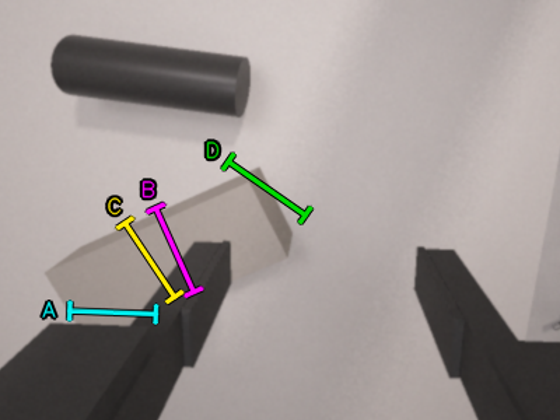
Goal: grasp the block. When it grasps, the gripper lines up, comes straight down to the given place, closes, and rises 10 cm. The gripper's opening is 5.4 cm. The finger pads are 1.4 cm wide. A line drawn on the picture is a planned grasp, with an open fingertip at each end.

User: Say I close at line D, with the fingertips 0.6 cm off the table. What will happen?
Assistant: It slips out as the fingers close.
